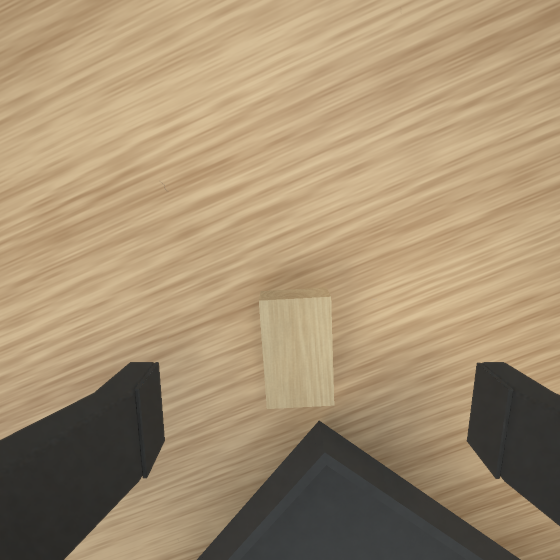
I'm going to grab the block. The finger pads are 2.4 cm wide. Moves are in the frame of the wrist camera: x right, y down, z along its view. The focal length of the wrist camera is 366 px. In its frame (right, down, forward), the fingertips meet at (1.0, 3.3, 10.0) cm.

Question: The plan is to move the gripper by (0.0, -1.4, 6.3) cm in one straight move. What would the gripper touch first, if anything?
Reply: The table

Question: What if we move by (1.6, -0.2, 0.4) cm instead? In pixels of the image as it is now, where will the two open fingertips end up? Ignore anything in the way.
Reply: (224, 389) and (520, 389)

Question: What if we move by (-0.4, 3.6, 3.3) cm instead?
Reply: (180, 470) and (412, 470)
